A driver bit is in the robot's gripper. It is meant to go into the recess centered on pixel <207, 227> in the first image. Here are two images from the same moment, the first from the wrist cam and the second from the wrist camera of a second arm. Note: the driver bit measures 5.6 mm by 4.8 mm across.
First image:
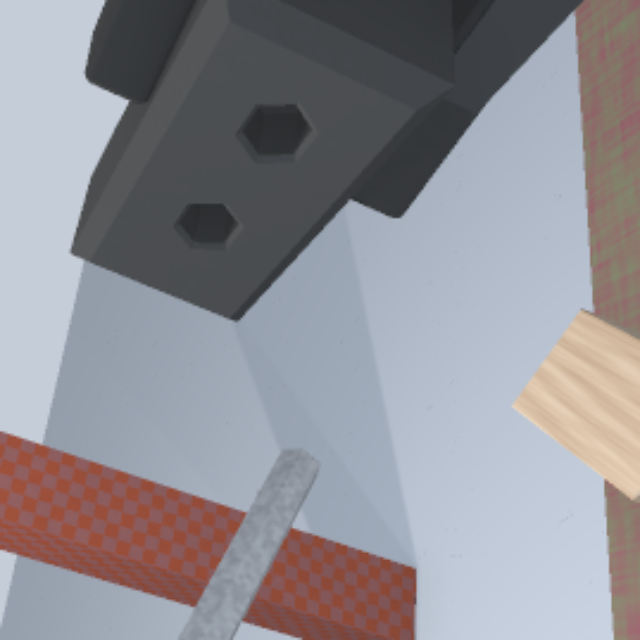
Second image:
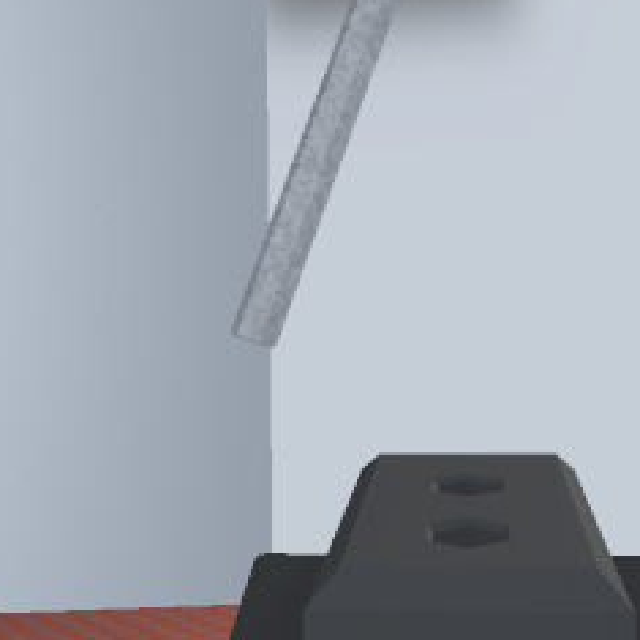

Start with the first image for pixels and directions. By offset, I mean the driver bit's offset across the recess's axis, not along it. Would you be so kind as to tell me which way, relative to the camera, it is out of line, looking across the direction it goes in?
Away from the camera
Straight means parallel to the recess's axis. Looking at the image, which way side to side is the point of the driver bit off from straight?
Right
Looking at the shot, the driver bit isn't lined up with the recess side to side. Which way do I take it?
Left
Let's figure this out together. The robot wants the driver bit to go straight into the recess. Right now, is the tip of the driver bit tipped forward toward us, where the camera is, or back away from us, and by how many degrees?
Back away from us, 3 degrees.
